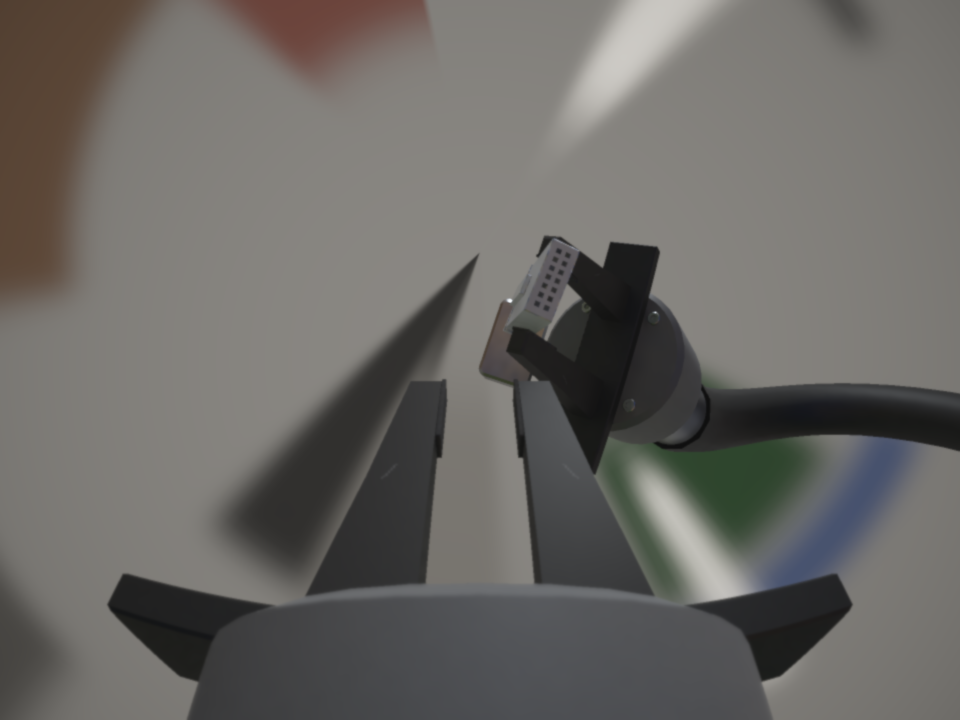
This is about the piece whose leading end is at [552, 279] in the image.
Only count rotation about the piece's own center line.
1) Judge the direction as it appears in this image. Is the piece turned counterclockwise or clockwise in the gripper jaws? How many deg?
Clockwise, 5°

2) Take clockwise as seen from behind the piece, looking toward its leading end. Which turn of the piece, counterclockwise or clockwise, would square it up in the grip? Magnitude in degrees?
Clockwise, 5°

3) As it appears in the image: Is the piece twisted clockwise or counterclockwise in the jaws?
Clockwise
